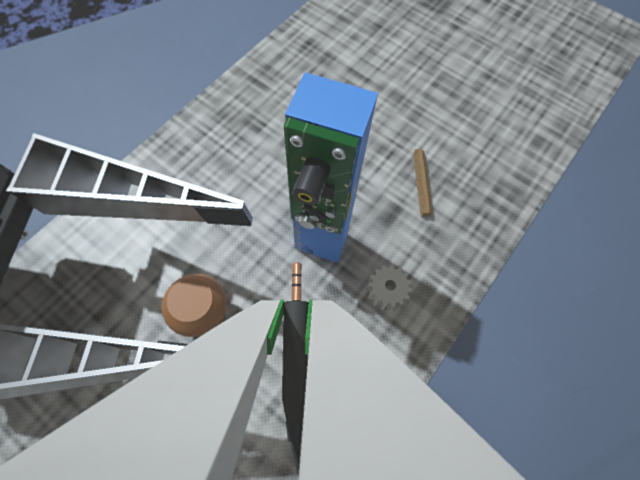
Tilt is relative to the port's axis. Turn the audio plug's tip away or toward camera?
away

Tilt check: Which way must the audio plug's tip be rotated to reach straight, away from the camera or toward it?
The tip must be rotated 7° away from the camera.

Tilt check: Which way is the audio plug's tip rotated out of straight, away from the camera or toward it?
The tip is rotated 7° toward the camera.

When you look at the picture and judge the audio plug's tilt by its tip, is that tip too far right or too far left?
The tip is too far left.

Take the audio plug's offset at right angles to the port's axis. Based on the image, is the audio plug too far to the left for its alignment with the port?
No
